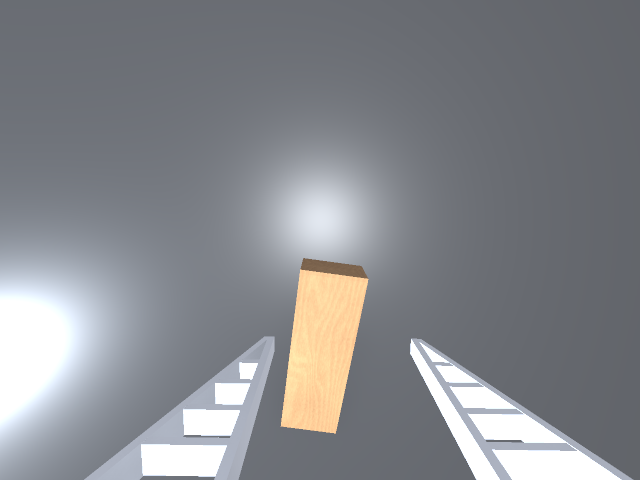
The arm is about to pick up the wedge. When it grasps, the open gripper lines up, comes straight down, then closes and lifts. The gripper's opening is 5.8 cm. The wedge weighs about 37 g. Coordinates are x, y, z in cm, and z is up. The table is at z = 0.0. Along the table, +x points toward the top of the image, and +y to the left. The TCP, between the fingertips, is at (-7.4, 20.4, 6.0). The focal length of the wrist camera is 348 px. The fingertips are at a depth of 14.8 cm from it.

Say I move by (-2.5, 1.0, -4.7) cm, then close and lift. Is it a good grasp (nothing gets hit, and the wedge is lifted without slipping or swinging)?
Yes.

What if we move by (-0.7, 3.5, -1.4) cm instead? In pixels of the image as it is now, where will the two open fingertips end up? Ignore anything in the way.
(205, 344) and (328, 345)

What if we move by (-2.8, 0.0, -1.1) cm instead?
(278, 390) and (402, 392)

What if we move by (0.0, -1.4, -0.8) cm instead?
(307, 336) and (437, 338)

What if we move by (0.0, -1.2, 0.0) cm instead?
(301, 343) and (437, 346)

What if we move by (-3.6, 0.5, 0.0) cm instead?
(264, 421) and (395, 423)

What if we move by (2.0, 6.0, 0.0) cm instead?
(131, 299) and (269, 301)

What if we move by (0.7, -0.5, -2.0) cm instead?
(290, 310) and (410, 312)

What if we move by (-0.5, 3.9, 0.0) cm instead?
(183, 353) and (318, 355)
